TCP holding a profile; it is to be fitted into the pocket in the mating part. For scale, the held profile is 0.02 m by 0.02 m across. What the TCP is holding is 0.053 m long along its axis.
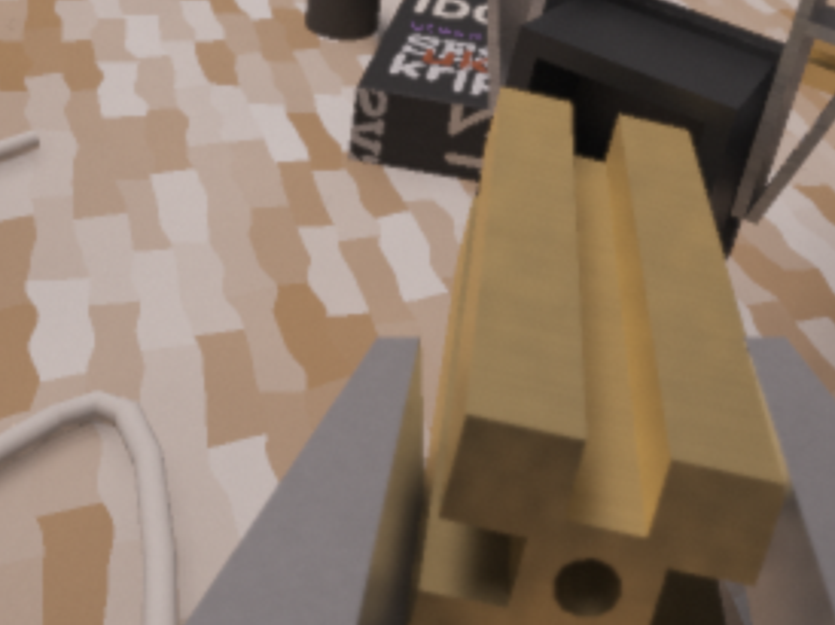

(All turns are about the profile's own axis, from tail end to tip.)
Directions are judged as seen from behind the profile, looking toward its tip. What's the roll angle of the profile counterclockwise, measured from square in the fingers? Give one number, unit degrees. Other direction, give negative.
-14
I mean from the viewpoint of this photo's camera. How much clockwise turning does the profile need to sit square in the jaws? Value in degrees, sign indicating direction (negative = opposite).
-14
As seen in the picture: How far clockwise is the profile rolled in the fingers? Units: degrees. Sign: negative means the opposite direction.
14
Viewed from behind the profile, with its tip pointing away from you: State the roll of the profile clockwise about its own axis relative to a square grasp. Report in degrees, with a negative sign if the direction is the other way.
14
